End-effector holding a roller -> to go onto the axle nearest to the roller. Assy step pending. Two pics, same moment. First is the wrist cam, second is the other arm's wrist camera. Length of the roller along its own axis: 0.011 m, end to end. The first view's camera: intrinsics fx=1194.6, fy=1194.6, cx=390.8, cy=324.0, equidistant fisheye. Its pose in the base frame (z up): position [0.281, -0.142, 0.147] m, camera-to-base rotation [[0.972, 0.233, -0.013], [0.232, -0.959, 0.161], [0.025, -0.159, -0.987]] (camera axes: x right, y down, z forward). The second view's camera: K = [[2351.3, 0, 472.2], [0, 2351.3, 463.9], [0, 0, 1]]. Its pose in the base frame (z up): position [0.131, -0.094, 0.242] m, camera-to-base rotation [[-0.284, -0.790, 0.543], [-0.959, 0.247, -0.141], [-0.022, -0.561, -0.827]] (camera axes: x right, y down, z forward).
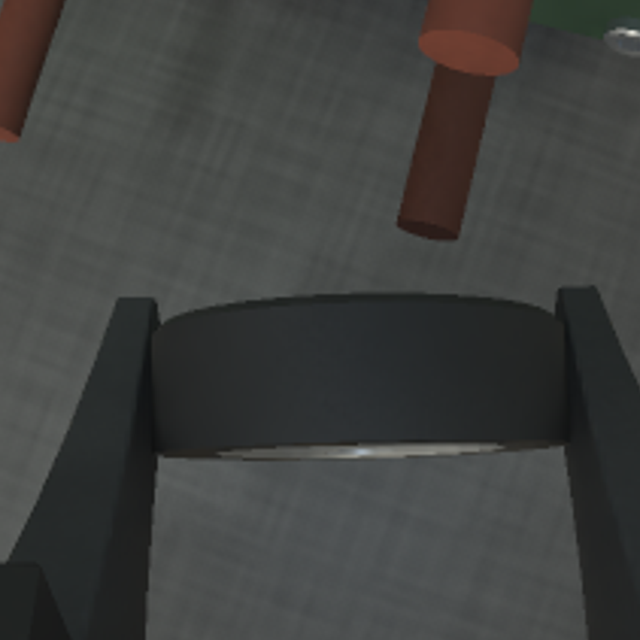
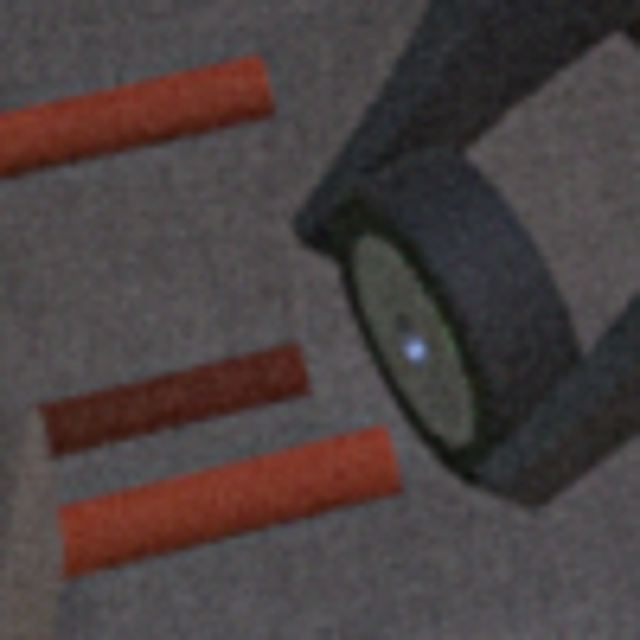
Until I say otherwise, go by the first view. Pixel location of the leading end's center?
[357, 327]
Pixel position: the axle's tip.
[427, 231]
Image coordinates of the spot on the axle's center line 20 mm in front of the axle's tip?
[376, 442]
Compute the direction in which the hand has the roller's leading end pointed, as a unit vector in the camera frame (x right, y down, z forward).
[-0.03, -0.99, 0.15]
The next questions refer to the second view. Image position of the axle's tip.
[305, 367]
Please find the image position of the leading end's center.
[412, 342]
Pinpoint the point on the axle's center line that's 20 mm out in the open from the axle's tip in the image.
[484, 323]
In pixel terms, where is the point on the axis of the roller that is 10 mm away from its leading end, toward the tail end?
[492, 303]
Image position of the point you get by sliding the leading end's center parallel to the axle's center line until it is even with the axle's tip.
[310, 368]
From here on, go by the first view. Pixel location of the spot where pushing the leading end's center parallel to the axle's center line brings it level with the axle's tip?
[387, 207]
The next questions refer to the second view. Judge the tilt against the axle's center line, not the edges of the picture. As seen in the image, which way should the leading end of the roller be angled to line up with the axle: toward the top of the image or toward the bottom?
top
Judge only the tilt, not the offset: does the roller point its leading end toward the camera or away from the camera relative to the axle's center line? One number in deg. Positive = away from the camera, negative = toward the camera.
-10
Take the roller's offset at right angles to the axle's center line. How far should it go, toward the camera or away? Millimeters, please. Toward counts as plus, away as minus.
-6 mm
